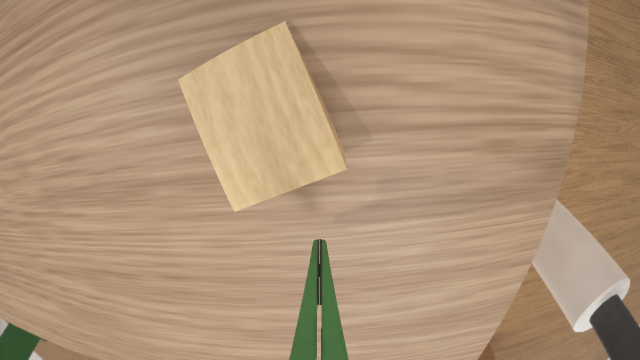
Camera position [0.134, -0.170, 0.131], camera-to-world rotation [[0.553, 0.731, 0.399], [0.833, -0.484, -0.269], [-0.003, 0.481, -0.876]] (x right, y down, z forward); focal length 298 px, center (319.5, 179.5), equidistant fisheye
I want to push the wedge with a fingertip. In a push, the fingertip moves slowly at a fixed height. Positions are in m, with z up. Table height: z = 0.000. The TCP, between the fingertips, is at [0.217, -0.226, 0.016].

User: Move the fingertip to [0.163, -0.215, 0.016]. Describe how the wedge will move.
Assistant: It slides along with almost no turn.

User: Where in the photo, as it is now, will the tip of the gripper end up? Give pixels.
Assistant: [270, 150]
